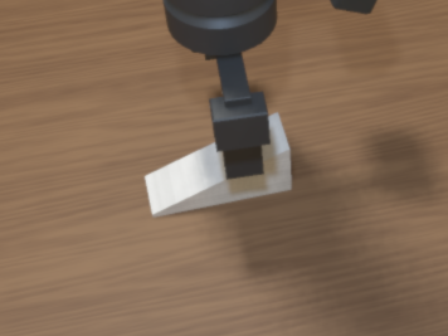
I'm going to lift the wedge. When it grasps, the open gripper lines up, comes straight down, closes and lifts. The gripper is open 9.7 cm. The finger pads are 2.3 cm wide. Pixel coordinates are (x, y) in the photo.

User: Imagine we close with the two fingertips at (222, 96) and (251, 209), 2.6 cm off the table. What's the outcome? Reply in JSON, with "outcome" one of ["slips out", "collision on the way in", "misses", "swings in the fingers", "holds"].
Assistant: {"outcome": "holds"}
